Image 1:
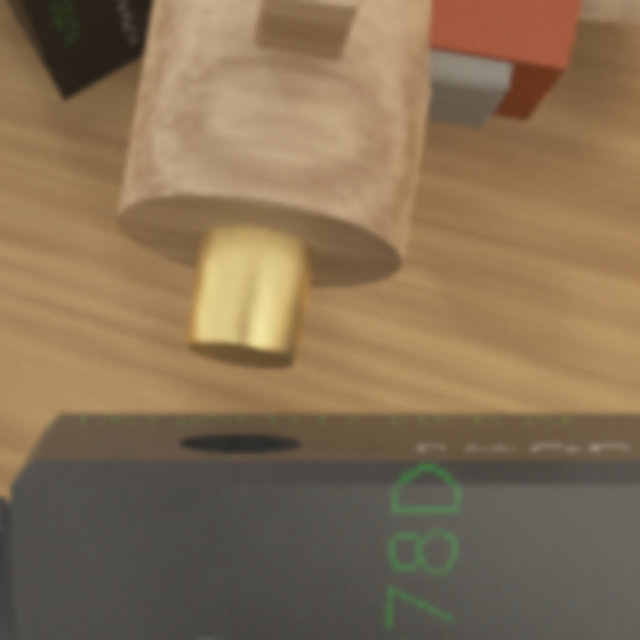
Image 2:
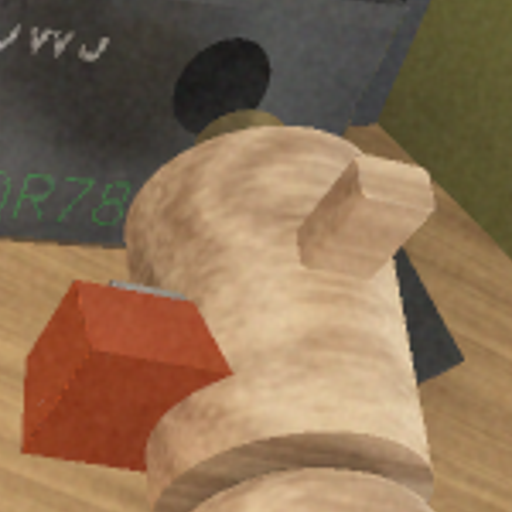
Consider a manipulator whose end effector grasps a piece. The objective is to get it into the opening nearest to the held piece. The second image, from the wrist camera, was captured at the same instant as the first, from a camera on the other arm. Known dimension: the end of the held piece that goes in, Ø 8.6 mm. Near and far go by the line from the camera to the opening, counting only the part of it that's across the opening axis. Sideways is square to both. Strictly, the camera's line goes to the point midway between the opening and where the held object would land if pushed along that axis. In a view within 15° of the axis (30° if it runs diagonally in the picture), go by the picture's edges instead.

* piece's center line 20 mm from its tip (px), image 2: x=265, y=328
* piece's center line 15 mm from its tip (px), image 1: x=273, y=159
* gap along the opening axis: 6 mm
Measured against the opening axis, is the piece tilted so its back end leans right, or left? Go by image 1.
right
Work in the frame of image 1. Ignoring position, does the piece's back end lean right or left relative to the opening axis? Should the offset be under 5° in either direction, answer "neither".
right
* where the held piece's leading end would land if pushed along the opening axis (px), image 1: x=239, y=439
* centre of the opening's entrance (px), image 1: x=240, y=443
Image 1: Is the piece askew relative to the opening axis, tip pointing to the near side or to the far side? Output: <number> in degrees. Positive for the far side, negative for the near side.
-17.4
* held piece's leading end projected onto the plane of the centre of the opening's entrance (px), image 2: x=213, y=106
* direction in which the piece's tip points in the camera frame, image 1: [-0.16, 0.99, -0.02]
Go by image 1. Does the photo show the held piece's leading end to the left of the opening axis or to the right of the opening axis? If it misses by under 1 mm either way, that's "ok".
ok
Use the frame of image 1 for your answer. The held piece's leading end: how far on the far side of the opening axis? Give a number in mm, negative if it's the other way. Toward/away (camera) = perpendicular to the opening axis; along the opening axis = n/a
2
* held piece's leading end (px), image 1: x=240, y=355
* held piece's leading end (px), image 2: x=239, y=144
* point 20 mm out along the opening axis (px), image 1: x=244, y=163
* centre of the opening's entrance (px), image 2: x=221, y=88
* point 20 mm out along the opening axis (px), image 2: x=313, y=216
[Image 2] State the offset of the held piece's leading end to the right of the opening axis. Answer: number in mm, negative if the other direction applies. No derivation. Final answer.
-1
